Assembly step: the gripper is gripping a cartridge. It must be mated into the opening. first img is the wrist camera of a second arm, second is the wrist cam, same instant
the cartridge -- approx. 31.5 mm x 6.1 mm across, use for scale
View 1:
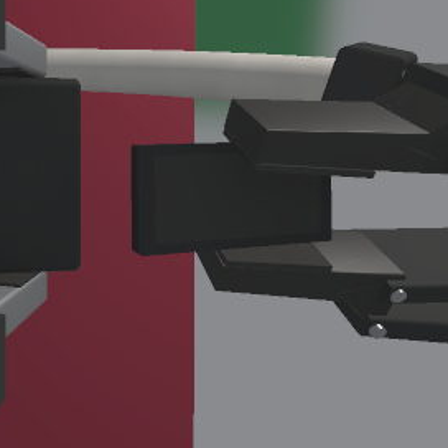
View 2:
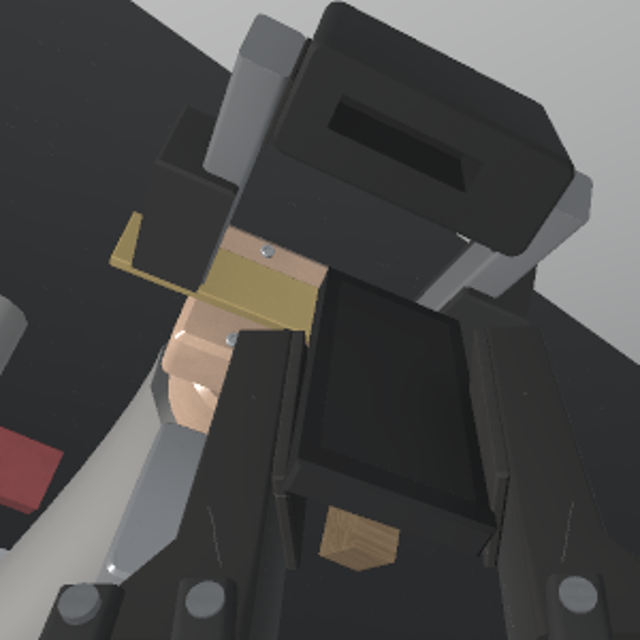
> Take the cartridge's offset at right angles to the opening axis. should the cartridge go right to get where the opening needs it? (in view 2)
yes
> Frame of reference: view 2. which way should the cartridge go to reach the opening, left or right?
right
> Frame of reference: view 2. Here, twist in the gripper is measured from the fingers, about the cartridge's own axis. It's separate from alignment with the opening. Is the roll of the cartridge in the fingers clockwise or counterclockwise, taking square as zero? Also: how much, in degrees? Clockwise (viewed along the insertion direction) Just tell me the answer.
25° clockwise
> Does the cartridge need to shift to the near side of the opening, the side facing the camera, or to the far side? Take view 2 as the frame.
near
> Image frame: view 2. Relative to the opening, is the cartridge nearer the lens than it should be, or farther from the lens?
Farther
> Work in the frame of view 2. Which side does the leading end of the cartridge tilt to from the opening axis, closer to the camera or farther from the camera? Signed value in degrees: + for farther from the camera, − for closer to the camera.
5
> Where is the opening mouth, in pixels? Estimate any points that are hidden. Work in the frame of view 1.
(72, 158)
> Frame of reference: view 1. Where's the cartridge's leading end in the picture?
(134, 199)
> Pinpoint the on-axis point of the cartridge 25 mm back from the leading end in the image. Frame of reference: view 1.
(211, 195)
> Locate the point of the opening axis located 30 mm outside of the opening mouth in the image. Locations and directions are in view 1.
(154, 158)
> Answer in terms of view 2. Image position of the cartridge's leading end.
(389, 303)
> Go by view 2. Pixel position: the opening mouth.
(406, 145)
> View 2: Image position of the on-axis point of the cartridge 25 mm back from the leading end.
(390, 363)
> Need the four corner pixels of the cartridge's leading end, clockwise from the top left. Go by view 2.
(331, 269), (454, 320), (445, 336), (323, 286)
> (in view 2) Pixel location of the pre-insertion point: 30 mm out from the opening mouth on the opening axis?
(408, 205)
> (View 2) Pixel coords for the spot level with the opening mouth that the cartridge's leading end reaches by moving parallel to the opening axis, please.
(390, 277)
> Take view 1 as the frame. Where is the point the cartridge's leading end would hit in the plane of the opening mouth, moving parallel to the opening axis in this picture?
(95, 200)
